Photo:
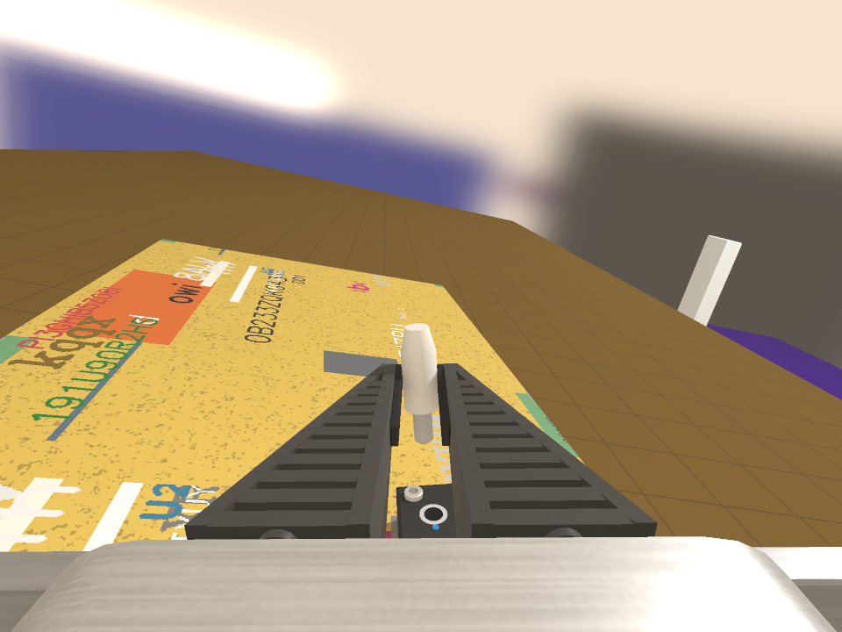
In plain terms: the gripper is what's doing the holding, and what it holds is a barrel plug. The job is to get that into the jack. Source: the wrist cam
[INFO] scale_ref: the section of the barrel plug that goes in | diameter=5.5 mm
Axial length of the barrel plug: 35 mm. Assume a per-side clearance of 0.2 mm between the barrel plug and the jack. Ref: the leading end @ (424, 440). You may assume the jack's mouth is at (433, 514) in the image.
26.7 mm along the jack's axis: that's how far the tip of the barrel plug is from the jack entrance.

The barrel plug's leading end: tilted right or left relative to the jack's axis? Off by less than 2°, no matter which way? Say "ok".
Right
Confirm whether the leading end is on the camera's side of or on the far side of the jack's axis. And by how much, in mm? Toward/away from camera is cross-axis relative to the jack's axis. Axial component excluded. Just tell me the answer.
0 mm
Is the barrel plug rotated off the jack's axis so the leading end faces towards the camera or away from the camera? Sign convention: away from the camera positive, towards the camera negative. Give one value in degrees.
-2.3
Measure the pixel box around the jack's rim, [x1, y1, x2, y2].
[423, 507, 443, 521]
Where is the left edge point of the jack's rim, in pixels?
(423, 514)
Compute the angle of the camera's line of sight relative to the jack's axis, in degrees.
48.2
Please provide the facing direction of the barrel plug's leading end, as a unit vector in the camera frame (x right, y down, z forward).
[0.06, 0.95, 0.30]
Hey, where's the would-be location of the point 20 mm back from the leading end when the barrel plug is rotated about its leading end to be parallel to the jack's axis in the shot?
(423, 378)
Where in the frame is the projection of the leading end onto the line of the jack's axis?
(433, 440)
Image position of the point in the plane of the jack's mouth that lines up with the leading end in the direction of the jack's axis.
(424, 514)
